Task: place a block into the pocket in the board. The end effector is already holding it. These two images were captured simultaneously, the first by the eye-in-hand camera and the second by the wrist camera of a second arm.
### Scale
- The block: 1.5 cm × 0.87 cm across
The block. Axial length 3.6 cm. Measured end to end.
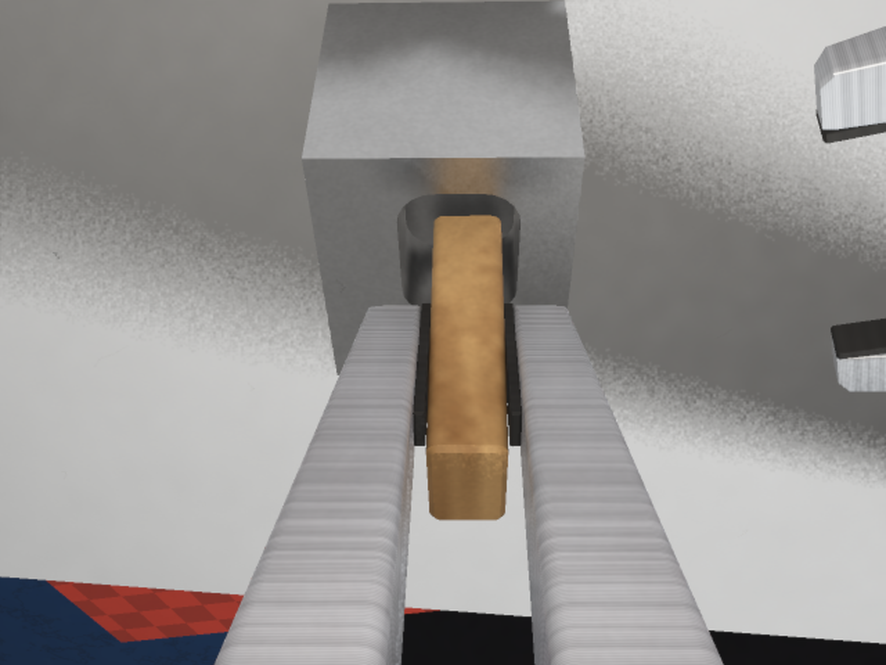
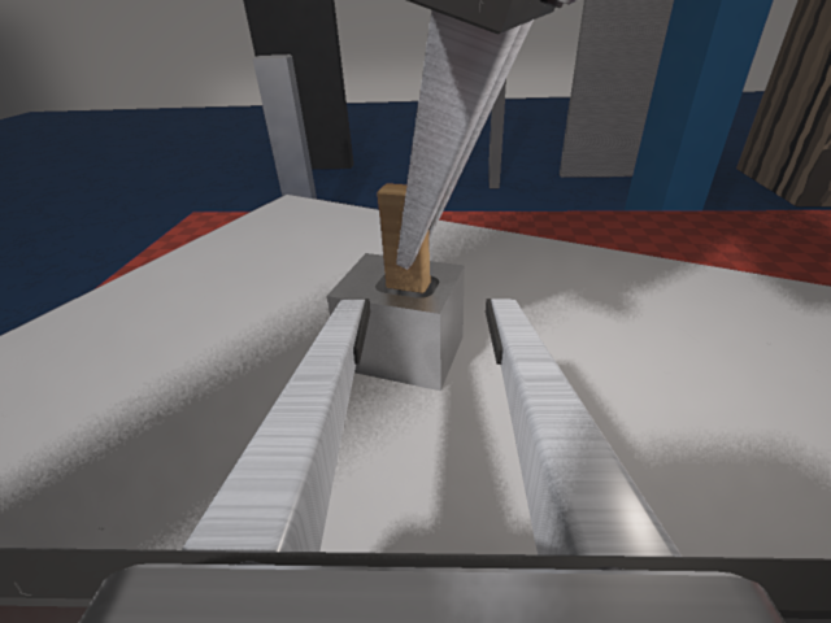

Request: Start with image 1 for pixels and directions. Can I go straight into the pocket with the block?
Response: Yes. It's lined up and straight, so slide it straight in.

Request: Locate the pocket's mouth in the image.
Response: [459, 257]

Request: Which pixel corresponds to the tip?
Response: [467, 254]

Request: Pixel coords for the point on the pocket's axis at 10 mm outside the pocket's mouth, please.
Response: [458, 312]

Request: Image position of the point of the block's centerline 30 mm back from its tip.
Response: [467, 440]

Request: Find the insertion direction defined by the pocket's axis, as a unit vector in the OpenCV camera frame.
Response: [0.02, -0.75, 0.66]

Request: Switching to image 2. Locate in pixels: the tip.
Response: [408, 285]

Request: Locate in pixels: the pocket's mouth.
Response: [407, 284]

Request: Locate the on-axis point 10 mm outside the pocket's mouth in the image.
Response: [406, 260]

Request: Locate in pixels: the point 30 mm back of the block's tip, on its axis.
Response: [403, 207]

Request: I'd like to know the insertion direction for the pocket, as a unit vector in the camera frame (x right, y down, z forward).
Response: [0.04, 0.82, 0.57]

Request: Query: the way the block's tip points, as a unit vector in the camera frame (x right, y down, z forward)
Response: [0.04, 0.82, 0.57]

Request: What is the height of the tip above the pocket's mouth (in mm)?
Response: 0 mm

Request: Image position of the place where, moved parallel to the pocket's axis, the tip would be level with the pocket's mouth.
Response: [408, 285]

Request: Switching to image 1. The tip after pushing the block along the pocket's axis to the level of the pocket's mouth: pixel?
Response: [467, 253]

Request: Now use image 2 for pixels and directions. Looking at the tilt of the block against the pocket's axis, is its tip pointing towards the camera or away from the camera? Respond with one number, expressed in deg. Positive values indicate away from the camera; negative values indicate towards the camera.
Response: 0

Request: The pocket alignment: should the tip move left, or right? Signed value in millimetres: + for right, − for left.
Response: 0
